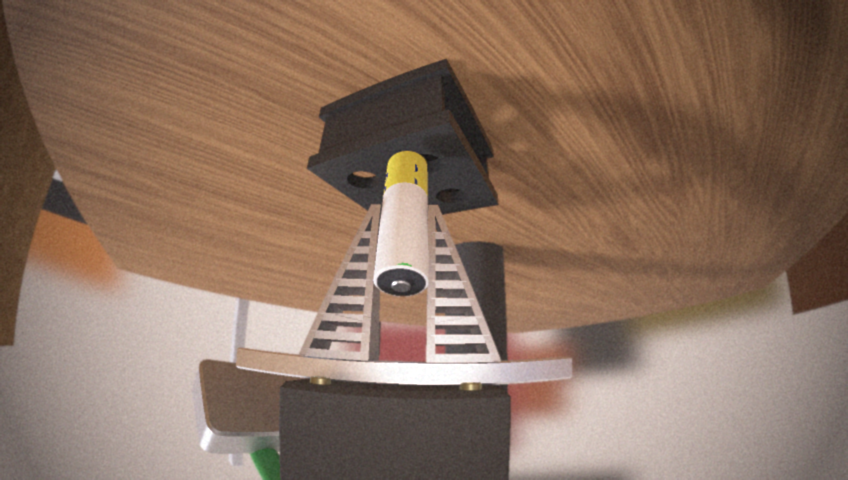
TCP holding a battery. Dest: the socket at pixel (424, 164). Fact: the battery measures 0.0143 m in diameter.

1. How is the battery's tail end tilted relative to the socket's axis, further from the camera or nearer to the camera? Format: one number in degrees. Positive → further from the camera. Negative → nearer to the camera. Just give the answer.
-21

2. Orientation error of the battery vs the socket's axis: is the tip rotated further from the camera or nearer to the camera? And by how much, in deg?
21° further

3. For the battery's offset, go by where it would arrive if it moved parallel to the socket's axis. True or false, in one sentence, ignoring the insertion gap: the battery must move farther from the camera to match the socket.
True, it must move farther from the camera.

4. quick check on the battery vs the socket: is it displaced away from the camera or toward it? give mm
toward the camera, 14.6 mm

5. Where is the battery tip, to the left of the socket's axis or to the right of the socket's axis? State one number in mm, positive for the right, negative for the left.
-6.5

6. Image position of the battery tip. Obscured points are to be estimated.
(407, 166)

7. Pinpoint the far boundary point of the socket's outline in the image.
(423, 174)

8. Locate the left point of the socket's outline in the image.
(406, 163)

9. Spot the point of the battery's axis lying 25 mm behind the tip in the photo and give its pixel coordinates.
(404, 215)

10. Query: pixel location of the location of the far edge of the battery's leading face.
(407, 182)

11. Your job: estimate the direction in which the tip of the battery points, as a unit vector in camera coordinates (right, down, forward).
[0.00, -0.75, 0.66]

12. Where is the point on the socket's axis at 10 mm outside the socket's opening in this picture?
(424, 185)

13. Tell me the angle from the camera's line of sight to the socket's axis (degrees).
57

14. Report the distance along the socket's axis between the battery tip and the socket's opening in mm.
10.9 mm

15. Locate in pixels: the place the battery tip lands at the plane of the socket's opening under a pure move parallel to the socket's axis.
(408, 143)

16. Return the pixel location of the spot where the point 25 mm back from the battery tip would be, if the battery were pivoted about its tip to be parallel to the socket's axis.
(404, 230)

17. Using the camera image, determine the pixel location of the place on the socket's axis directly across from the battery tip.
(424, 187)

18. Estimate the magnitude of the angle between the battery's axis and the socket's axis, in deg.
21
